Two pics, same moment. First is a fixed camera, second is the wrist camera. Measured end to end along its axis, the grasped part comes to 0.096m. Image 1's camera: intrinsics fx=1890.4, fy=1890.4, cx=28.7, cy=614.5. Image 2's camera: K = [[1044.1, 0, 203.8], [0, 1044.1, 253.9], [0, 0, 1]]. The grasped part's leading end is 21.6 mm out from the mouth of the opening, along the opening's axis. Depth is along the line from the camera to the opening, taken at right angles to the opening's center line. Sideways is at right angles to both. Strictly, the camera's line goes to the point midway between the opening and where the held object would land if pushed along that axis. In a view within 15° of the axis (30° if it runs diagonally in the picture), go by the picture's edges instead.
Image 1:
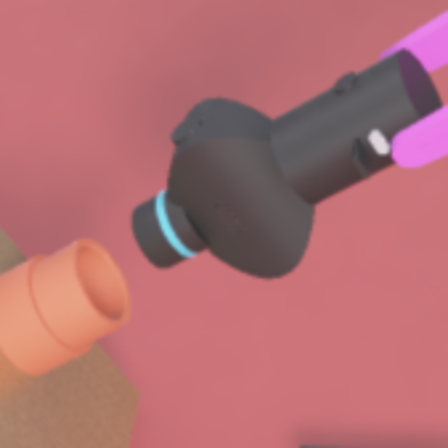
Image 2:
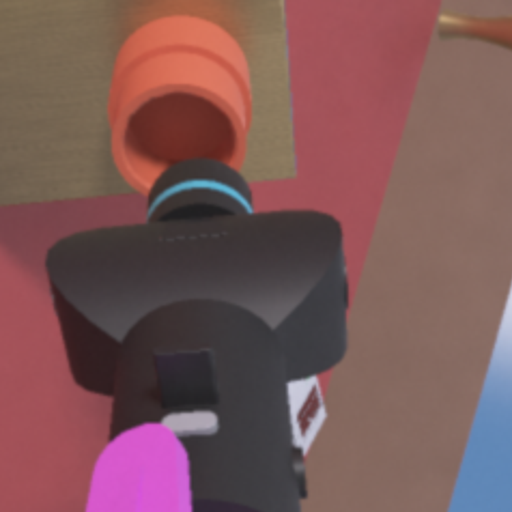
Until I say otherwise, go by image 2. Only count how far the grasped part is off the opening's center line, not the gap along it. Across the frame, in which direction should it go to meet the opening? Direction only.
left
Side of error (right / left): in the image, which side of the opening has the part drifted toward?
Right
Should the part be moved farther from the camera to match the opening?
No
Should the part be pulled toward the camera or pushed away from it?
pulled
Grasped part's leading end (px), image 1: [150, 238]
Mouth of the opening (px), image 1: [102, 282]
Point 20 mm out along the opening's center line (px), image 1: [153, 255]
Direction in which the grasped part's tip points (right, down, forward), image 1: [-0.77, 0.32, 0.55]
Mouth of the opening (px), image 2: [179, 145]
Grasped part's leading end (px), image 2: [200, 201]
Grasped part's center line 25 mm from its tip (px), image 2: [200, 270]
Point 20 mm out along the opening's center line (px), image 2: [177, 190]
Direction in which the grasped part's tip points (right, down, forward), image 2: [0.00, -0.56, 0.83]
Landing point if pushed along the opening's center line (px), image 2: [200, 152]
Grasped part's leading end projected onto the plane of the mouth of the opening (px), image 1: [95, 267]
